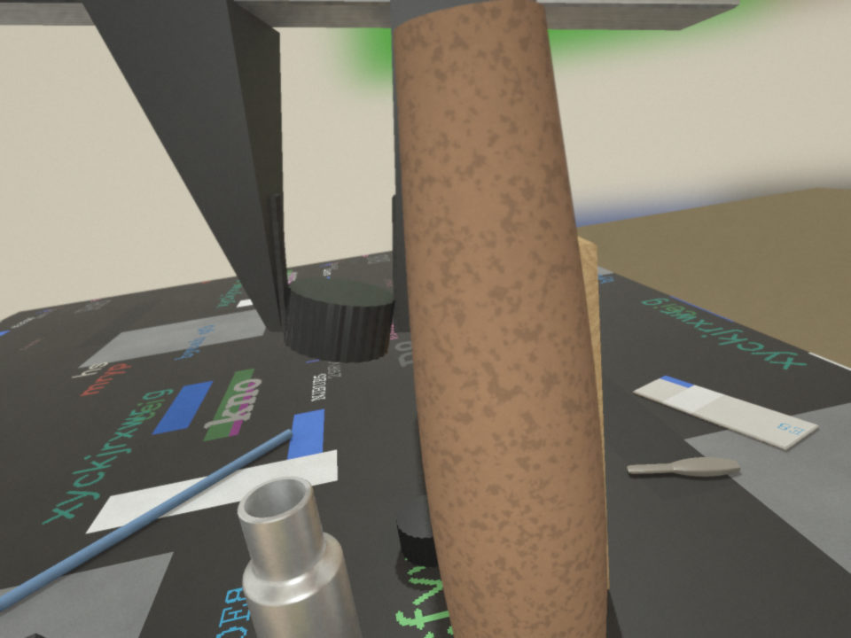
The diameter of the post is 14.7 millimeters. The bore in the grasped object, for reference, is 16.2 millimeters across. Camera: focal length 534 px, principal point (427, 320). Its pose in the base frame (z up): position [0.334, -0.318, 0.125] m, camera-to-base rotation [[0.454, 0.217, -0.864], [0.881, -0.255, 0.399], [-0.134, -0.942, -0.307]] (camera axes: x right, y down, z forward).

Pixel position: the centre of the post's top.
(275, 497)

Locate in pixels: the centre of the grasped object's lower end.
(336, 343)

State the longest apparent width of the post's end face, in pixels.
79 px

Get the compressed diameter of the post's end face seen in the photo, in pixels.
40 px

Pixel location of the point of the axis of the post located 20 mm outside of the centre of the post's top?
(251, 407)

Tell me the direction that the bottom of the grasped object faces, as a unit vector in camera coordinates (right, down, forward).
[-0.16, 0.95, 0.27]

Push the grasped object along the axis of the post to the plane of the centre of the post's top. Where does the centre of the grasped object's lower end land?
(357, 447)

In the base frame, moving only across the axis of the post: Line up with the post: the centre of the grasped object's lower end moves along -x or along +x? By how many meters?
+x, 0.0070 m

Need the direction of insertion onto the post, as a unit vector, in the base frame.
[0.00, 0.00, -1.00]

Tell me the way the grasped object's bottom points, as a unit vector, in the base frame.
[-0.10, -0.27, -0.96]

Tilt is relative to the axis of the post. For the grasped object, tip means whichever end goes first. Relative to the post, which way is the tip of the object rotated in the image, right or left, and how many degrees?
Left, 17 degrees

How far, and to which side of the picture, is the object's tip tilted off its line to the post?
17° to the left

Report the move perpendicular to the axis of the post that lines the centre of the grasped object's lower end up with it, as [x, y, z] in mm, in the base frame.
[7.0, -20.0, 0.0]

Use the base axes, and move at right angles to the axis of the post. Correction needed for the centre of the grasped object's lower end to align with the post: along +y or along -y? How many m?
-y, 0.0200 m

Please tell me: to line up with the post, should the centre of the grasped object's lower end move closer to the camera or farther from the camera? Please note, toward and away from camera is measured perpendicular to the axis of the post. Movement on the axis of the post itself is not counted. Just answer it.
Closer
